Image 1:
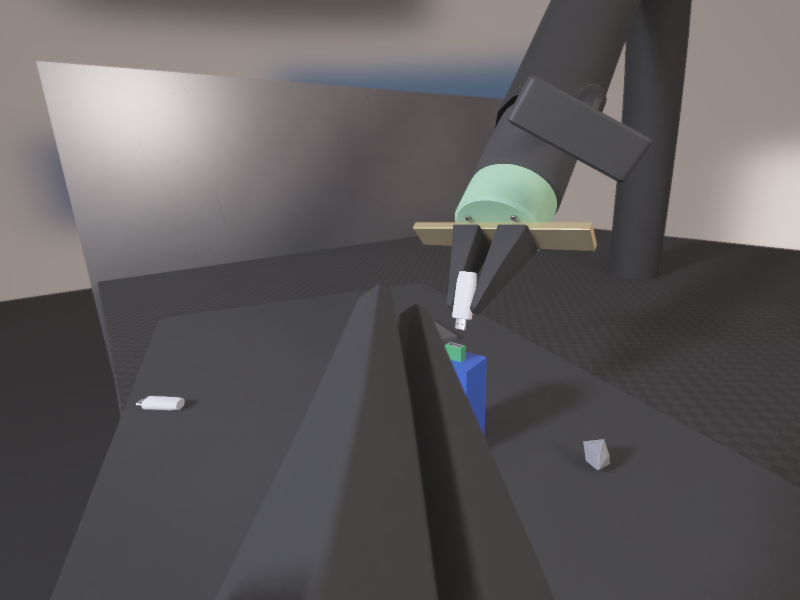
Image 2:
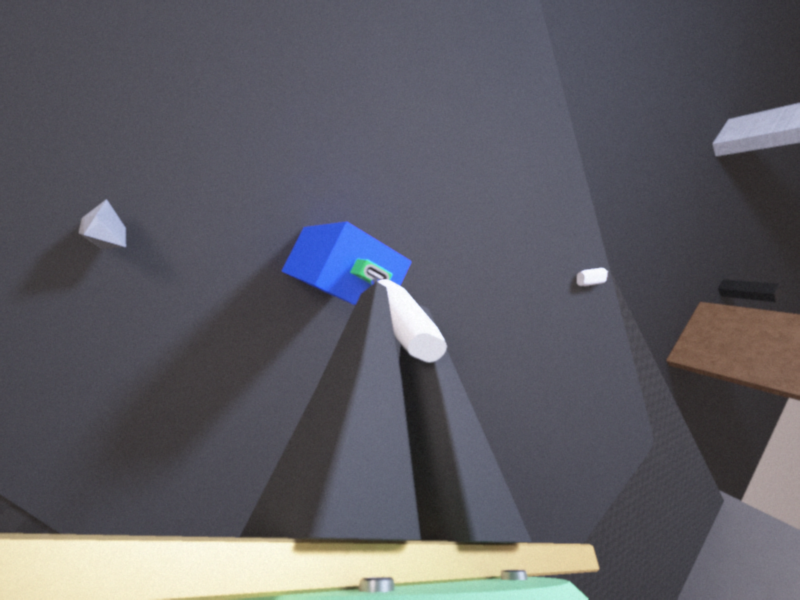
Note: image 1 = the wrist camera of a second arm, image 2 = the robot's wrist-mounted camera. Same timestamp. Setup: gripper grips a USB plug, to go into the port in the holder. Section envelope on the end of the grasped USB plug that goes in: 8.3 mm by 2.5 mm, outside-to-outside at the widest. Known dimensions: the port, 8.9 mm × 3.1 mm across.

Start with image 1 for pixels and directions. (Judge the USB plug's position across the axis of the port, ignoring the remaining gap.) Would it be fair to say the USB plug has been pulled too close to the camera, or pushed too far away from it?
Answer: pushed

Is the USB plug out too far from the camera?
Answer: Yes

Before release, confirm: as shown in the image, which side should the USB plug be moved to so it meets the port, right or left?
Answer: Left

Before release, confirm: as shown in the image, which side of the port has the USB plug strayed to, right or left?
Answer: Right

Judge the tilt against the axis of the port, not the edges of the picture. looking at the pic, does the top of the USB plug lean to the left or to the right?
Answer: right

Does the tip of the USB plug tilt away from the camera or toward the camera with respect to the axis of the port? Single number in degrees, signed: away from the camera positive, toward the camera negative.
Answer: -18

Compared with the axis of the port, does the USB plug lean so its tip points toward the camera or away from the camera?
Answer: toward

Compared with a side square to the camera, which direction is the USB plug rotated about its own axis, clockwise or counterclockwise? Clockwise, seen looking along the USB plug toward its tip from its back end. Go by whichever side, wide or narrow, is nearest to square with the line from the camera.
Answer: clockwise
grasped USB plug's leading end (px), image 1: (460, 329)
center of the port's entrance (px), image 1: (455, 345)
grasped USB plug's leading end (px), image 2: (381, 284)
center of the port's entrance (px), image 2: (376, 274)
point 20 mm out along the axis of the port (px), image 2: (403, 280)
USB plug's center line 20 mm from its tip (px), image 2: (403, 314)
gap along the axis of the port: 10.0 mm
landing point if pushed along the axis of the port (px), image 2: (369, 281)
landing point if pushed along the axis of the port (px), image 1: (460, 343)
